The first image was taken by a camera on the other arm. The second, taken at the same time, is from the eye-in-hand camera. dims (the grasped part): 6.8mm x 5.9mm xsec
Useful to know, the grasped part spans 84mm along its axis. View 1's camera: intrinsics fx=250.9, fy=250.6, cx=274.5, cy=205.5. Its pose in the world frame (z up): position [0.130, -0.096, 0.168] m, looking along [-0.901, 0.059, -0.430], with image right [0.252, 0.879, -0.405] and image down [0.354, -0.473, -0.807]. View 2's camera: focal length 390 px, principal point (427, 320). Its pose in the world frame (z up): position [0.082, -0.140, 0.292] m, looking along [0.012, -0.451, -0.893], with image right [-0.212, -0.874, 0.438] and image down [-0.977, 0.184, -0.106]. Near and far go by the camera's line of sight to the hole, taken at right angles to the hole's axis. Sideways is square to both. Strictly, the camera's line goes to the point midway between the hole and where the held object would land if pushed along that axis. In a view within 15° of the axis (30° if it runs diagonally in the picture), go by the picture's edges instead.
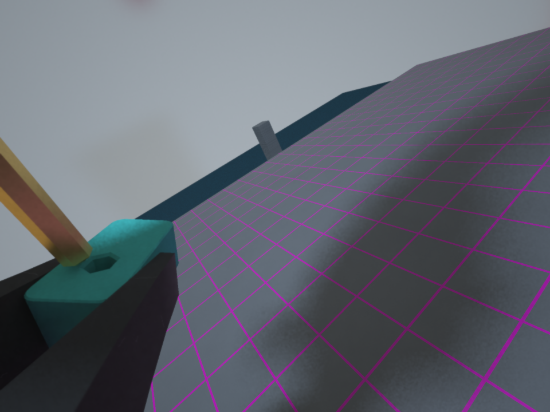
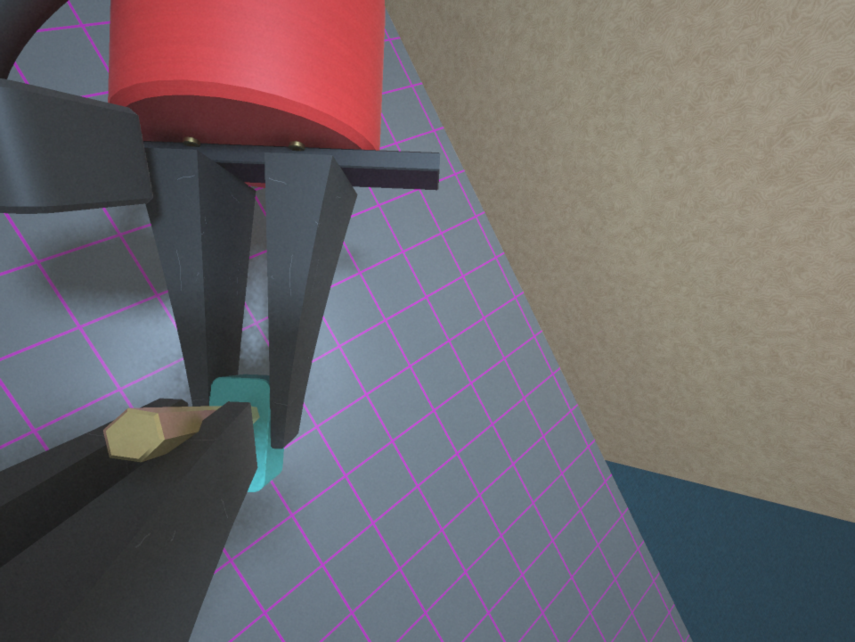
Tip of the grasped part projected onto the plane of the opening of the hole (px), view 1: (81, 264)
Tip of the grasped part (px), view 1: (79, 258)
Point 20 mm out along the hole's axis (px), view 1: (77, 189)
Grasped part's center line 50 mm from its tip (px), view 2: (207, 422)

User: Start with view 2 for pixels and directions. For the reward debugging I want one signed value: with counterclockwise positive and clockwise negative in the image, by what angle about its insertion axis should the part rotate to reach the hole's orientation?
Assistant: -21°

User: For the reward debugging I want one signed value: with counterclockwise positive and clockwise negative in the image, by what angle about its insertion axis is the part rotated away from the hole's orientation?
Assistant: 21°

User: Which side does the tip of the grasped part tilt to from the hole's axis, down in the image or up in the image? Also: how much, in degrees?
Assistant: Down, 2 degrees

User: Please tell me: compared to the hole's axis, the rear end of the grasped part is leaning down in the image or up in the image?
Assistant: Up

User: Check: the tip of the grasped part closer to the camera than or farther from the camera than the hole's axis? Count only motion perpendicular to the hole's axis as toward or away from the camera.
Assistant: Closer
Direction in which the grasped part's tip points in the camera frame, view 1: [0.22, 0.82, 0.53]
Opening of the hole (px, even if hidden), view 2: (239, 417)
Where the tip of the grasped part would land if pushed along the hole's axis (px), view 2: (251, 414)
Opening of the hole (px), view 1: (99, 262)

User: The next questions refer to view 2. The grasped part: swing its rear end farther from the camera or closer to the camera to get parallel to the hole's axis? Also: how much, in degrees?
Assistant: Farther, 17 degrees

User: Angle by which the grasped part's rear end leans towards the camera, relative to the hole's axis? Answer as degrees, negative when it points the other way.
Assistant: 17
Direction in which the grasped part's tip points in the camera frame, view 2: [-0.26, 0.20, 0.94]
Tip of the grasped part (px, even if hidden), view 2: (249, 415)
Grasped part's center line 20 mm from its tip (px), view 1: (17, 189)
